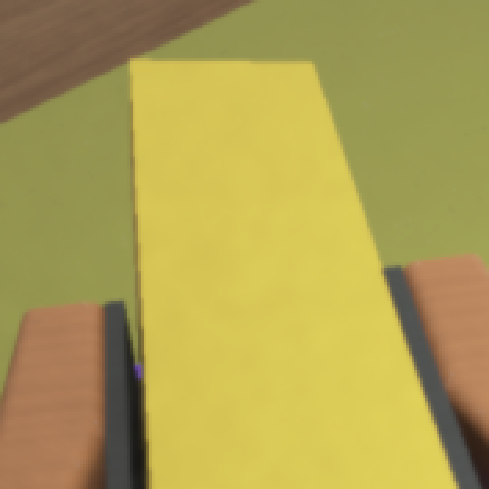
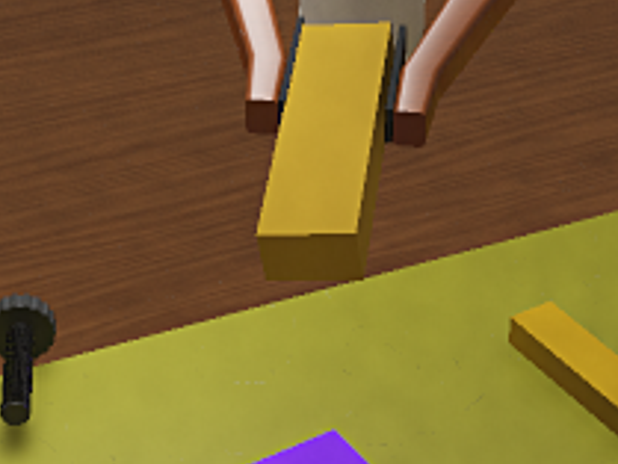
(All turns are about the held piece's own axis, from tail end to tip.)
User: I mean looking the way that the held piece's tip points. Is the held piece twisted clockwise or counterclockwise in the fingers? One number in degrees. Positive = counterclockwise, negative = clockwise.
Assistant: -8
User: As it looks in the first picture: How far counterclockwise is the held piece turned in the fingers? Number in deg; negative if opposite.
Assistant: -8
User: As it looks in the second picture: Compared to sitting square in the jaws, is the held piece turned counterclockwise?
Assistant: Yes
